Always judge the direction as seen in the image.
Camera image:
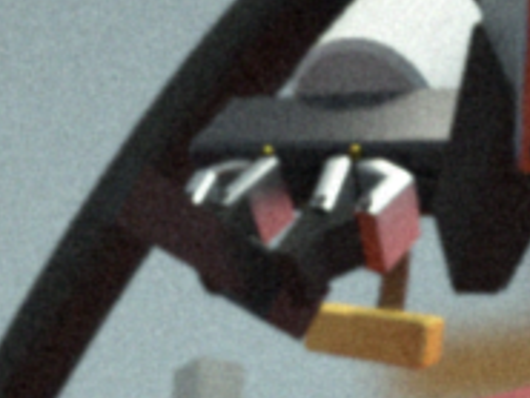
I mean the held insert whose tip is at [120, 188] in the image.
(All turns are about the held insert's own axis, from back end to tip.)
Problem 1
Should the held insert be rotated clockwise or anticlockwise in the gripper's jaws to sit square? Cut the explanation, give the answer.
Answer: anticlockwise
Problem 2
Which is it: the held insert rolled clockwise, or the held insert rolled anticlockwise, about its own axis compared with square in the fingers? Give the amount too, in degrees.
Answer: clockwise, 19°
